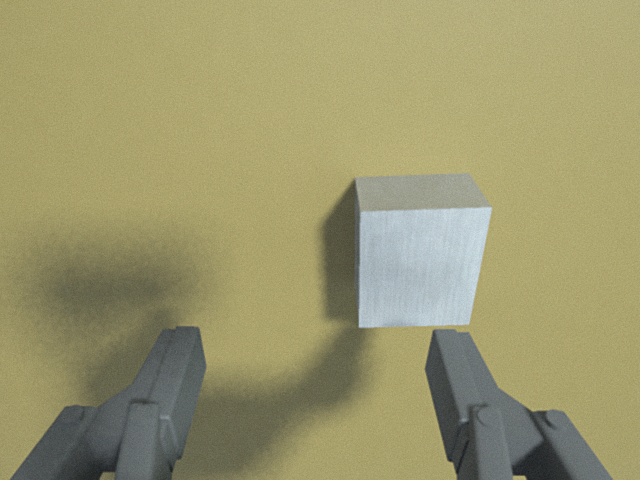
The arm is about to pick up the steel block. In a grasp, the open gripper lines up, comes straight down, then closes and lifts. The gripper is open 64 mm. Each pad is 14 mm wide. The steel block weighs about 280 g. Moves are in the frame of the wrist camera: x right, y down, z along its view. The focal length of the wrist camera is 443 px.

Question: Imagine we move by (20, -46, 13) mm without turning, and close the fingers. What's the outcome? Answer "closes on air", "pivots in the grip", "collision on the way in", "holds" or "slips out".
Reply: holds

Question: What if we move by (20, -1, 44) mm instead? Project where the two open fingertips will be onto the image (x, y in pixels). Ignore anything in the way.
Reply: (286, 316) and (452, 318)

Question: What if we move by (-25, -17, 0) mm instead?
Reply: (116, 288) and (341, 291)

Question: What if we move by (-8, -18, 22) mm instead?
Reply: (197, 277) and (388, 279)

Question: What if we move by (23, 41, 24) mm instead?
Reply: (291, 449) and (479, 451)

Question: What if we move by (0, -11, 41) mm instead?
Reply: (231, 291) and (400, 293)

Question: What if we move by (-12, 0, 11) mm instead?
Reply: (175, 338) and (381, 340)

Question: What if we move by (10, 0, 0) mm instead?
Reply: (239, 347) and (463, 349)

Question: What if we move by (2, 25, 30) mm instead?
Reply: (231, 398) and (412, 400)
